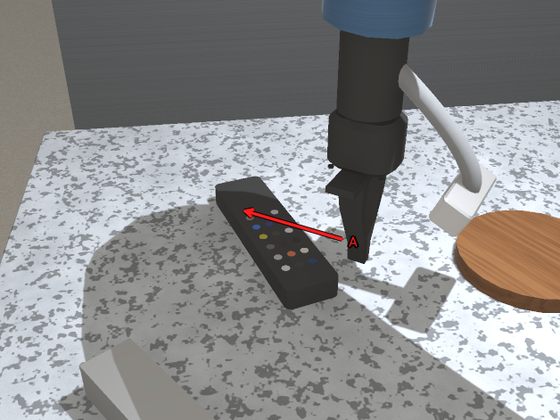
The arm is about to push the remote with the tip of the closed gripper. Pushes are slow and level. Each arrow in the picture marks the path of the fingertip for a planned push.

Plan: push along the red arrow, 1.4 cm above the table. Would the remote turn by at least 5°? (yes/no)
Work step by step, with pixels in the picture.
The push goes from [341, 239] to [245, 211].
In the picture, it goes mostly left.
The center of mass is at [270, 235]. Projected to the push's height, it's at [270, 230].
The push's line passes above the center of mass.
Pushing left, above the center of mass, turns it counterclockwise.
Answer: yes
